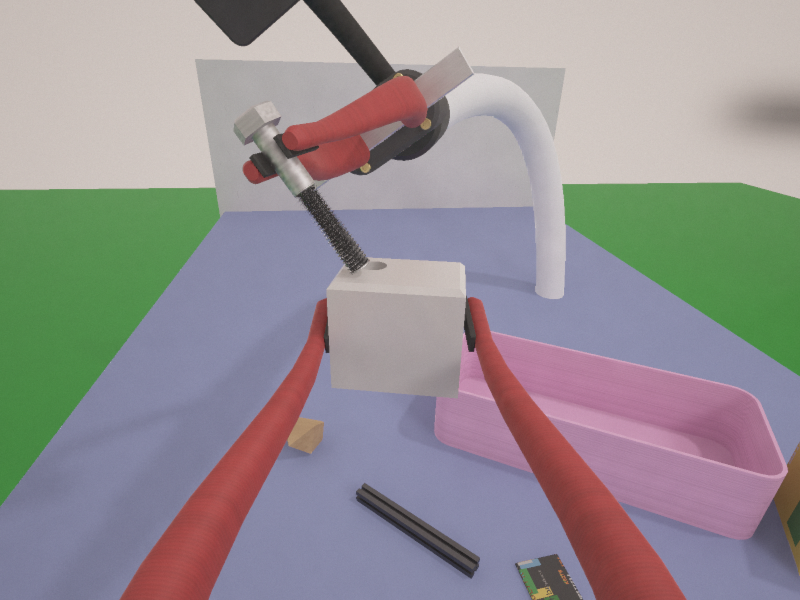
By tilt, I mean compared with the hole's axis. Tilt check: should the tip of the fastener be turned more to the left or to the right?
left

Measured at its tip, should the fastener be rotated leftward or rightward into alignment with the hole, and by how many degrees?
Leftward, 34.4°

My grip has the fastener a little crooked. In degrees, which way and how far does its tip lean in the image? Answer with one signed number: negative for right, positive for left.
-34.4°

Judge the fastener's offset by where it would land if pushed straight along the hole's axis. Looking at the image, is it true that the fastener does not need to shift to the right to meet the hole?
No

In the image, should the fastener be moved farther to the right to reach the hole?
Yes

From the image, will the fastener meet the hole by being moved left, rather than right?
No

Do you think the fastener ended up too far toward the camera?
Yes

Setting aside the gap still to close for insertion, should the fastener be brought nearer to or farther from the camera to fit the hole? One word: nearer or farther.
farther

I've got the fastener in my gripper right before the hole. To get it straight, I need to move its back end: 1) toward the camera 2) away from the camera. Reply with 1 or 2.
1

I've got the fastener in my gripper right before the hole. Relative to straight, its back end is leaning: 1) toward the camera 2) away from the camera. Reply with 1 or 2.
2

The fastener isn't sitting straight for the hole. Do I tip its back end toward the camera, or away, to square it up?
Toward
